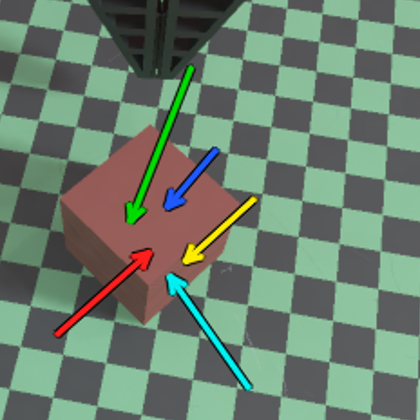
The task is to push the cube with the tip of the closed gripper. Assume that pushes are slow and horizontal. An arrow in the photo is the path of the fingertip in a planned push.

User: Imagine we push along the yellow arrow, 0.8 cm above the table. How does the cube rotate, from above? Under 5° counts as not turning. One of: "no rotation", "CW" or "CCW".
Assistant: CW
